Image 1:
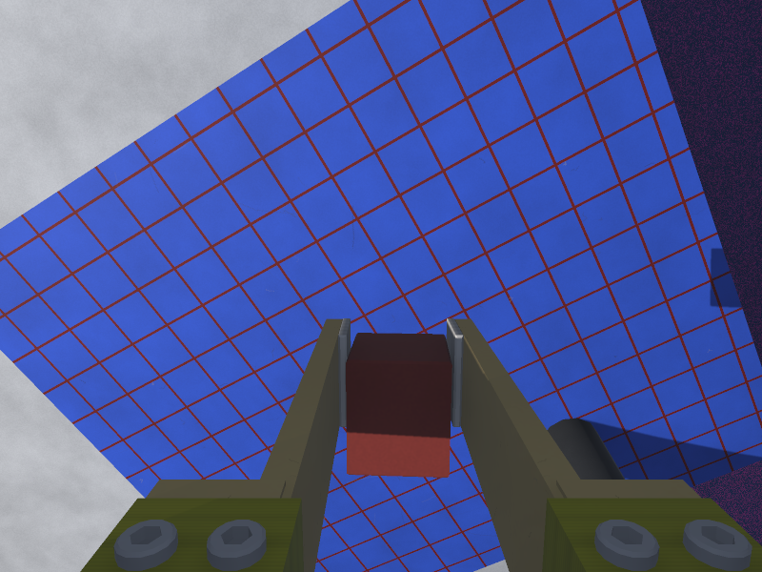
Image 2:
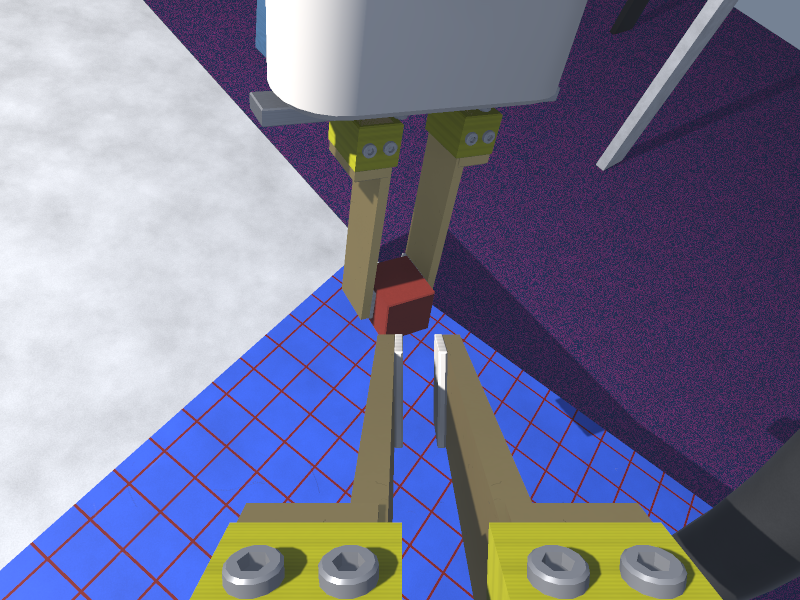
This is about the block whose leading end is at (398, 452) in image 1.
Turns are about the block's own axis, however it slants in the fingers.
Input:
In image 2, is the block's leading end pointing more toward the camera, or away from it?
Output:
Toward
